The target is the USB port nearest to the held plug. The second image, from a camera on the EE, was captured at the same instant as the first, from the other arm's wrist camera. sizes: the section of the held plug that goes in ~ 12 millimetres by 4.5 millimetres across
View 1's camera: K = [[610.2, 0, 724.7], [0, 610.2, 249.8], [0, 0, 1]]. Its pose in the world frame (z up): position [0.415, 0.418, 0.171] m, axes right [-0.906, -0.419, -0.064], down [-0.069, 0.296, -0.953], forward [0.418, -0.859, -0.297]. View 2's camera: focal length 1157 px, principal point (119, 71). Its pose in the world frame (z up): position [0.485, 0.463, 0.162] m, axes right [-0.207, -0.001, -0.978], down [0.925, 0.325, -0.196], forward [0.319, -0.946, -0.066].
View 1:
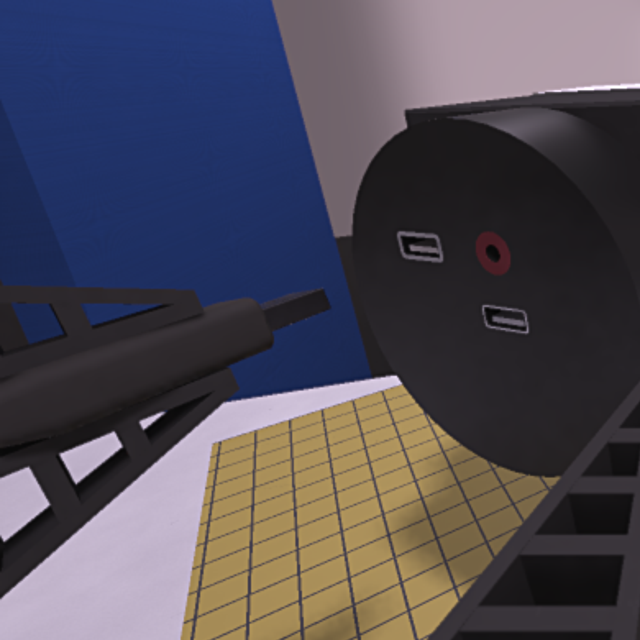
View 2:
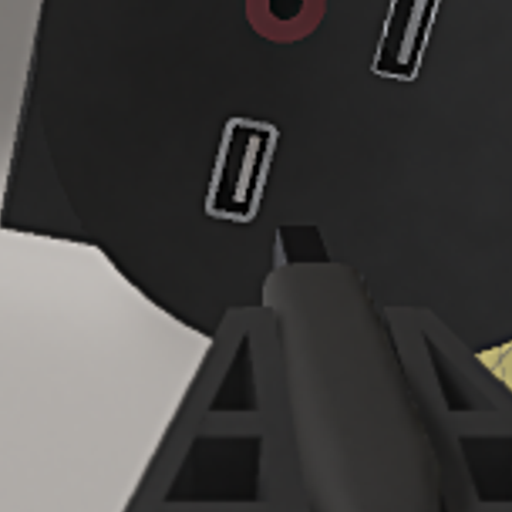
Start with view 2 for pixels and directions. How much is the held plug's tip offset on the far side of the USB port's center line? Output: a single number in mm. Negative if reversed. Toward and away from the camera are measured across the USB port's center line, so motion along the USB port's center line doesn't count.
1.2
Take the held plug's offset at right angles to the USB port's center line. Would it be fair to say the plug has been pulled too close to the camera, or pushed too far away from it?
pushed
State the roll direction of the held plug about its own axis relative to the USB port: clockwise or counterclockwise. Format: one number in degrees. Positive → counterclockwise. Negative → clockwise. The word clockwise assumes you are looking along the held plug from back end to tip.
12
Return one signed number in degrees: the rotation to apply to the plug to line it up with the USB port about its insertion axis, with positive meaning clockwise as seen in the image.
12
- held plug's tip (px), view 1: (311, 300)
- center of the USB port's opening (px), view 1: (420, 246)
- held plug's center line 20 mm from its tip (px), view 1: (196, 342)
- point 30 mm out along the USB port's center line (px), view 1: (291, 290)
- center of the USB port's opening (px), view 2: (240, 170)
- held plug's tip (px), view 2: (294, 273)
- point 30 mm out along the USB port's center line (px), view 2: (268, 283)
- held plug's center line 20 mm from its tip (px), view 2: (323, 377)
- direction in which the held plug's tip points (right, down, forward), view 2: [0.00, -0.33, 0.95]
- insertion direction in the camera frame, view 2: [0.00, -0.33, 0.95]
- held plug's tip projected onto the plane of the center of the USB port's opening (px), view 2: (265, 173)
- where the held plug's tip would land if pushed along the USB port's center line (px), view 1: (423, 259)
